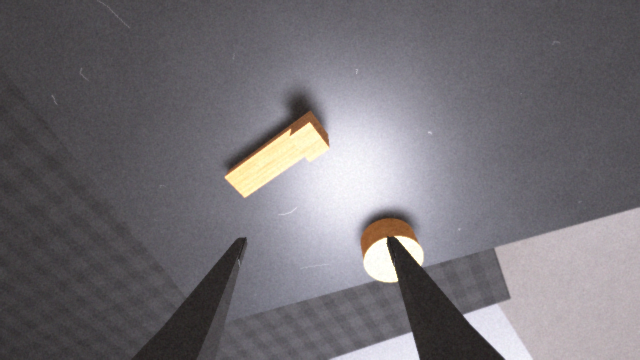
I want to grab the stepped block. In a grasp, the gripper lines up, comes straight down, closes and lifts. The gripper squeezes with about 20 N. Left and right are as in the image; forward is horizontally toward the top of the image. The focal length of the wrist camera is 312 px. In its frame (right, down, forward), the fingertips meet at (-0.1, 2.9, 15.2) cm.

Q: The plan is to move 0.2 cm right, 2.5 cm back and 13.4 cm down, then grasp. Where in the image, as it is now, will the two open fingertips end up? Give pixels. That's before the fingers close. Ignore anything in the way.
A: (281, 169) and (356, 168)

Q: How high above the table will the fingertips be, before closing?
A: 2.2 cm

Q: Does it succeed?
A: No
